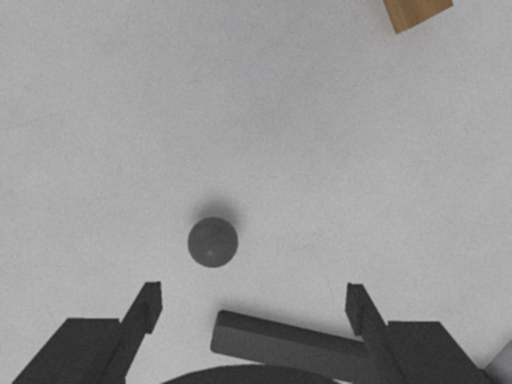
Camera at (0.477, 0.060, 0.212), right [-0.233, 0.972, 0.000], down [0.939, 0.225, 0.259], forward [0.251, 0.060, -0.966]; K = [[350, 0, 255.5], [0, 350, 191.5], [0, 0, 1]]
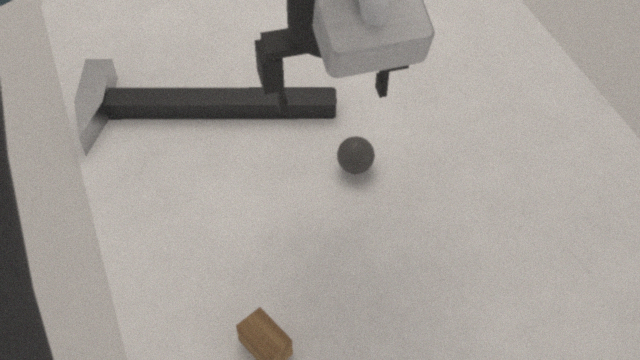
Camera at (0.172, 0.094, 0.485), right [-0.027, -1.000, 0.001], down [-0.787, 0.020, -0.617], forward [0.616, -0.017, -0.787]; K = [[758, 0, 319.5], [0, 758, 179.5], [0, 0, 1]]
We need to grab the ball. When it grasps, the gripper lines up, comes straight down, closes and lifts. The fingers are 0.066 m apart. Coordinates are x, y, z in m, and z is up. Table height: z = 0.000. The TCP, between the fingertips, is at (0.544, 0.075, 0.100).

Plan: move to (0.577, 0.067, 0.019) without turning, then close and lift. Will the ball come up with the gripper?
No.
